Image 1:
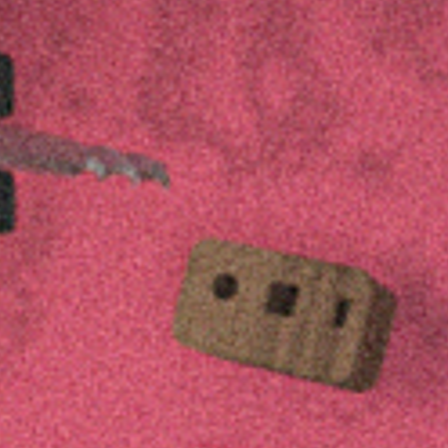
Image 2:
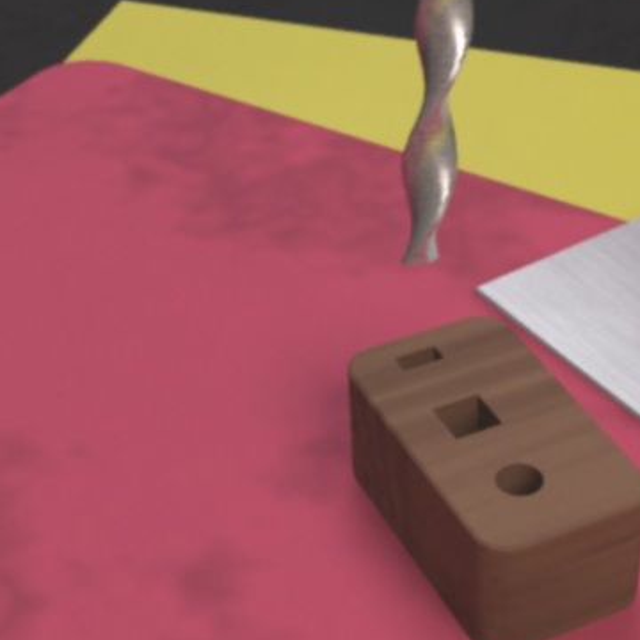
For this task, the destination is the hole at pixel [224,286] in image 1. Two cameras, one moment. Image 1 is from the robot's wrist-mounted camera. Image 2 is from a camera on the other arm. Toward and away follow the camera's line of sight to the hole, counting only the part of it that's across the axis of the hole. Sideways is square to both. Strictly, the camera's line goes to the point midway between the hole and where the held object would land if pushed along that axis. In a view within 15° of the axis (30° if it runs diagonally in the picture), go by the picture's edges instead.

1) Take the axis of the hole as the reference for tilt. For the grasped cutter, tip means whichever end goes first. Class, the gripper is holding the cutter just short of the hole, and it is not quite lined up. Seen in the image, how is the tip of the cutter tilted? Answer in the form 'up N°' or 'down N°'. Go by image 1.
up 9°
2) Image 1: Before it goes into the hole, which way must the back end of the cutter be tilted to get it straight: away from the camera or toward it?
The back end must be tilted 14° away from the camera.
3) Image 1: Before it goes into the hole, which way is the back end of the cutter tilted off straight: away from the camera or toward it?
The back end is tilted 14° toward the camera.
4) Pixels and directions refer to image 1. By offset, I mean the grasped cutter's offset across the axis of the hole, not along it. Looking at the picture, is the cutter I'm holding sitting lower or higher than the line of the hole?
higher
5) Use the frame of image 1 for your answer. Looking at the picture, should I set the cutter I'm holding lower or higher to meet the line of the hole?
lower
